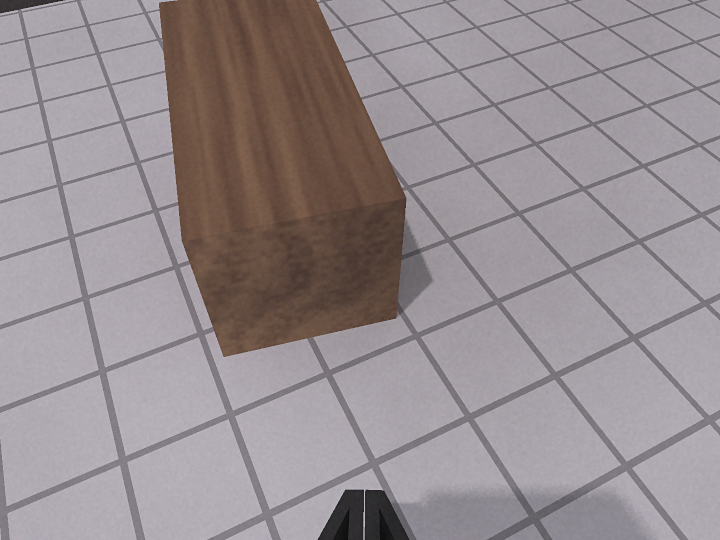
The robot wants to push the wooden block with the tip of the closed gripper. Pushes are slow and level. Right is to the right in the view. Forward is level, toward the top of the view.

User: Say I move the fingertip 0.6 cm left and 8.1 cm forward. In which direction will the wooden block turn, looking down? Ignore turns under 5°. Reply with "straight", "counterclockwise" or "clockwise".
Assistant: counterclockwise

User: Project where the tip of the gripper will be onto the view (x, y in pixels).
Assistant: (340, 176)

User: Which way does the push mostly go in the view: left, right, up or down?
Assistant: up

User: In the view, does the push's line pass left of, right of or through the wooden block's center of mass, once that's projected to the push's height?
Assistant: Right of it
